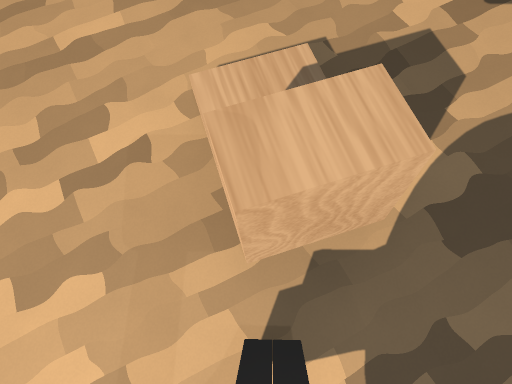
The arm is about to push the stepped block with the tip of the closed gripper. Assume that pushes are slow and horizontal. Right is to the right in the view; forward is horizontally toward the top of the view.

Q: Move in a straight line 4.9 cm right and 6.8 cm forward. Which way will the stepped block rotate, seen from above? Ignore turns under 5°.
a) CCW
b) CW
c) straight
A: a
